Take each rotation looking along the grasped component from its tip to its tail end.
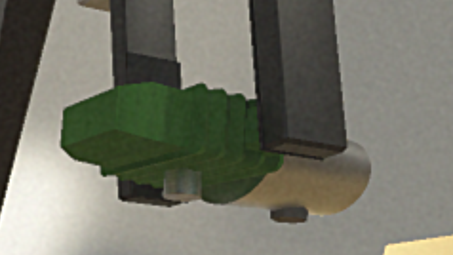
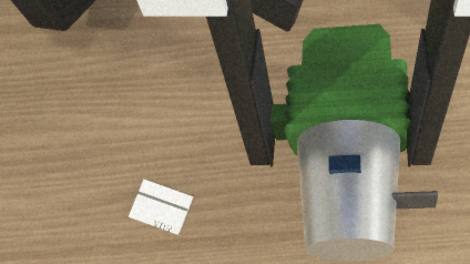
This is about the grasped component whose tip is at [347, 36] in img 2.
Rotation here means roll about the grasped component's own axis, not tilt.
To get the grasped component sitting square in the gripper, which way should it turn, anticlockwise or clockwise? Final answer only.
Anticlockwise

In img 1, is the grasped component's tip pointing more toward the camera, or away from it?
Toward

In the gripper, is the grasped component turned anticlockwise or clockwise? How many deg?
Clockwise, 5.6 degrees
